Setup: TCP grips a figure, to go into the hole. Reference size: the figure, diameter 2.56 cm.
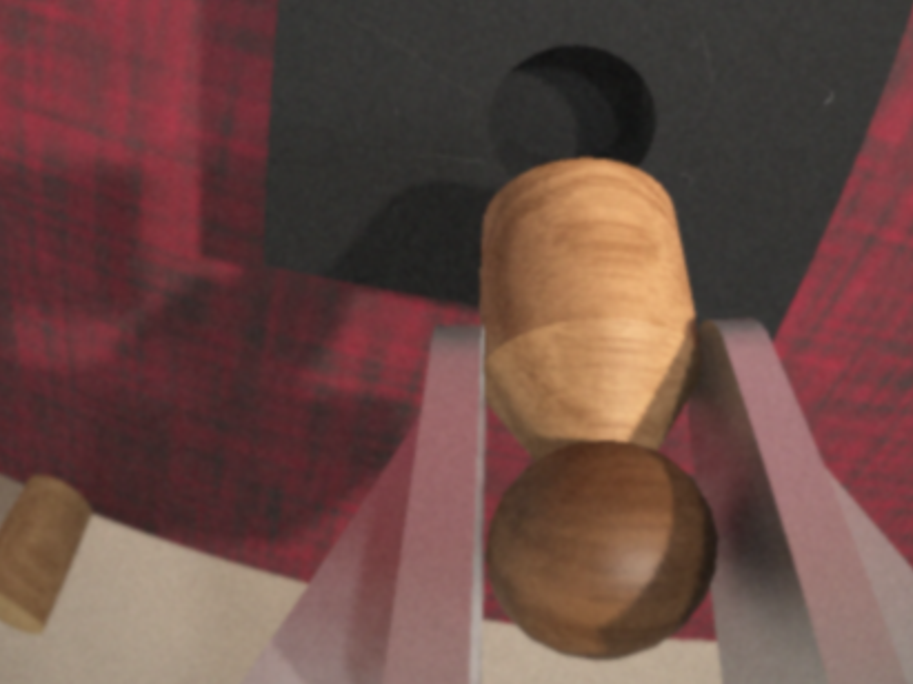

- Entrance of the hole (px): [572, 125]
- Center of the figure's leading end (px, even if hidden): [578, 226]
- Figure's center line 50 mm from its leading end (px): [605, 605]
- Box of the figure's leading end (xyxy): [487, 159, 669, 282]
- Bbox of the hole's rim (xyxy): [487, 45, 655, 198]
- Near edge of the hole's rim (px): [560, 45]
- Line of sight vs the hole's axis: 25°
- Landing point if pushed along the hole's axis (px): [569, 154]
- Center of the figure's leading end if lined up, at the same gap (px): [583, 193]

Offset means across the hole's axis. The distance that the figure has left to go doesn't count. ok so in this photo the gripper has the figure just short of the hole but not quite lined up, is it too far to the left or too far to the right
too far to the left

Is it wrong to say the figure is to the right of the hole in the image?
Yes

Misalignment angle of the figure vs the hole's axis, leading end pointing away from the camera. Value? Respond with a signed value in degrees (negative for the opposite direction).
-15

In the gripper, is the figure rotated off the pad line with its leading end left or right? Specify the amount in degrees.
0°

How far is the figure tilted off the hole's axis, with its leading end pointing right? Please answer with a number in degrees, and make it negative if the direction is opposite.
2

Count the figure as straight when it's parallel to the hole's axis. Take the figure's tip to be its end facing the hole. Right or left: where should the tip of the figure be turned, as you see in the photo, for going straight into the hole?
left

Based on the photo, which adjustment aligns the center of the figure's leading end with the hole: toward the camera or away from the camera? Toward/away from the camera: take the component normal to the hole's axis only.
Toward

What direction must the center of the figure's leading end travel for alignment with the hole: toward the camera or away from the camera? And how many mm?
Toward, 5.1 mm
